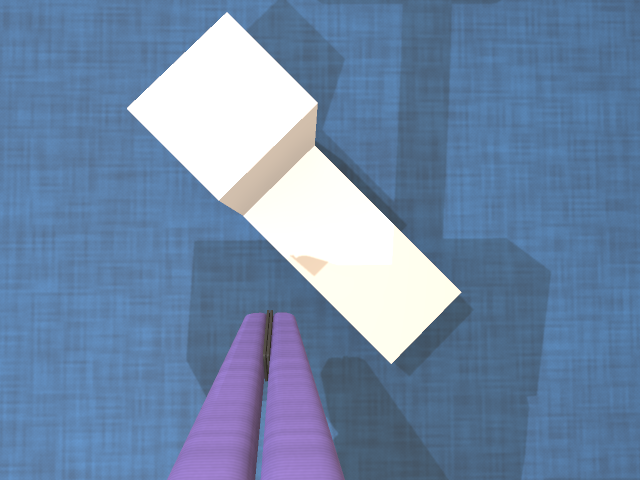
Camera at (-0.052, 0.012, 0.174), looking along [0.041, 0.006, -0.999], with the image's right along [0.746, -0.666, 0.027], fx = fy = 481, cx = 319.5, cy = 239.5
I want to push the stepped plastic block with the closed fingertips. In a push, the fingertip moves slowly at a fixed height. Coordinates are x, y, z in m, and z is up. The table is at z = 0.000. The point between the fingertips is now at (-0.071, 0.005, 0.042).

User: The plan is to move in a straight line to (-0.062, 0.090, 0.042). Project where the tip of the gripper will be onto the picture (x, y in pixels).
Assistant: (90, 67)

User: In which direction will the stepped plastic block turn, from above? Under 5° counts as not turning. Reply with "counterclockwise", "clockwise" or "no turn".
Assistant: no turn
